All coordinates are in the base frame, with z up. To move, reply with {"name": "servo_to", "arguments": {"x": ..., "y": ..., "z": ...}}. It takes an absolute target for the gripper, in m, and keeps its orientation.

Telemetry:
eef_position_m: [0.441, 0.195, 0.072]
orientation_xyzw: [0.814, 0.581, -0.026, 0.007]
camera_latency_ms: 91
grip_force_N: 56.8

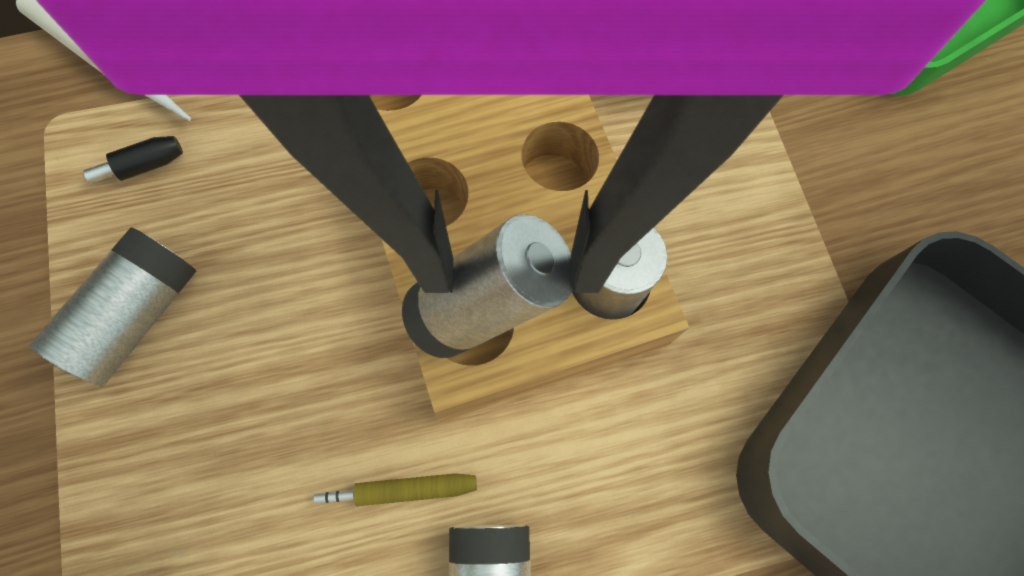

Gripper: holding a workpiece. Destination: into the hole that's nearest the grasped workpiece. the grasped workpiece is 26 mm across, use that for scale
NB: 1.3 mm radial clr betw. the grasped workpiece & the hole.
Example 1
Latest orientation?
[0.814, 0.581, -0.026, 0.007]
